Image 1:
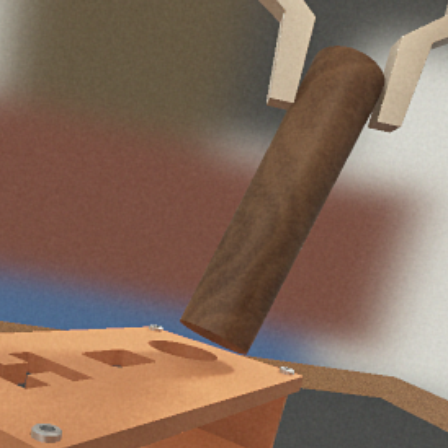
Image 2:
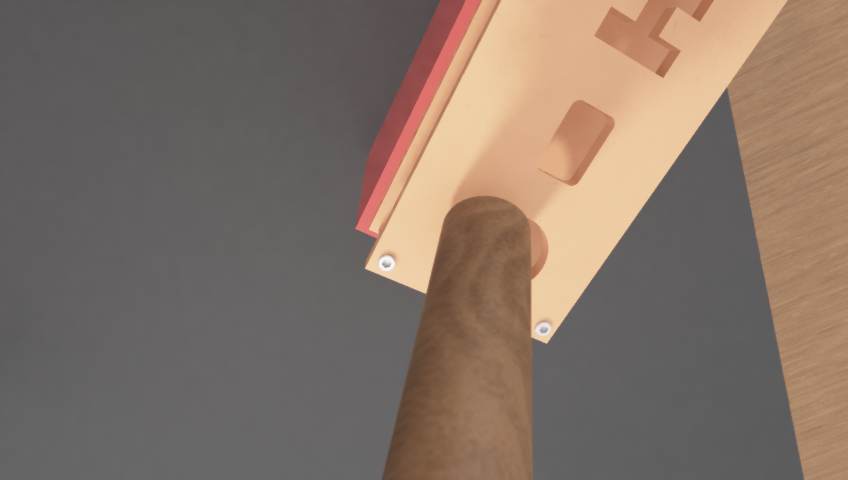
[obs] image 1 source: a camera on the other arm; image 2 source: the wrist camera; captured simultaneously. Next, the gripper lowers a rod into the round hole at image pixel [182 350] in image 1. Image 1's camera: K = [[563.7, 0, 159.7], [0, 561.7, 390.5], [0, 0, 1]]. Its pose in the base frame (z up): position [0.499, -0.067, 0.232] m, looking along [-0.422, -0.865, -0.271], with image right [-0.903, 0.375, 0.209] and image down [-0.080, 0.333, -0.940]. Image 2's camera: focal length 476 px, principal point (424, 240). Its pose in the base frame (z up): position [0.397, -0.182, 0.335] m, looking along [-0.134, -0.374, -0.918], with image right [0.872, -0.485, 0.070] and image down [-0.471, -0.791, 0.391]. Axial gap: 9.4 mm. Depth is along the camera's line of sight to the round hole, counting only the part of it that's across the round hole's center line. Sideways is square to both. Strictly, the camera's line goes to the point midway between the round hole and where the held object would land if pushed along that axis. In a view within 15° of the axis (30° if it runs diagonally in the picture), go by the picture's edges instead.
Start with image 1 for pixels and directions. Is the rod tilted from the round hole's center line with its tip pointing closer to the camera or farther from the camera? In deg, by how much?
Closer, 15.5 degrees
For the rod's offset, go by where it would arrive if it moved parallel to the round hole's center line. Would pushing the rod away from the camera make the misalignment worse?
No
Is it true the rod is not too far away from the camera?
Yes
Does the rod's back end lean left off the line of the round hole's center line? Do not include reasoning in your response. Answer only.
No
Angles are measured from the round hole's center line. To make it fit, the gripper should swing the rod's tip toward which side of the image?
Right
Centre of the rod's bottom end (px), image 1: (213, 337)
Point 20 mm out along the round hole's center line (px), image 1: (194, 300)
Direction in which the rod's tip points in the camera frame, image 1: [-0.46, 0.89, 0.01]
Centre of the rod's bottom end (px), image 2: (485, 233)
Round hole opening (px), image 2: (508, 253)
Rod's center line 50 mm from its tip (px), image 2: (470, 362)
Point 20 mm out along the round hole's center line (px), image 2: (523, 280)
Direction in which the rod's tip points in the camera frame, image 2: [0.17, -0.61, 0.77]
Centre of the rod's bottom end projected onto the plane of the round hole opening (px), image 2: (480, 222)
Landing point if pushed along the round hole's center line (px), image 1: (207, 361)
